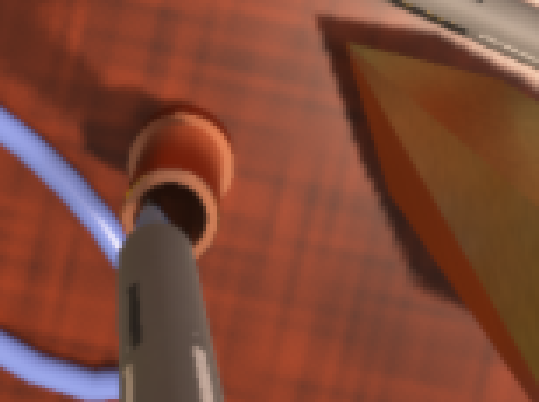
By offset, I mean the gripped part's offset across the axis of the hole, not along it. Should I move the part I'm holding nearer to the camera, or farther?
I should move it farther.

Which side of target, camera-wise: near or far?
Near.

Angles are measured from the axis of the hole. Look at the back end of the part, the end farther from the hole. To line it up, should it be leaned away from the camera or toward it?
Away

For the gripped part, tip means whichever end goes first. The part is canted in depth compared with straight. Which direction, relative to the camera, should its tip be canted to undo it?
Toward the camera

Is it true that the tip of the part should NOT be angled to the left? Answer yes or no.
yes

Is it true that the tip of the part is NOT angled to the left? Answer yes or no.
no

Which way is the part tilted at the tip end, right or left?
Left

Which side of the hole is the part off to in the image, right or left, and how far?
Left, 4.3 mm
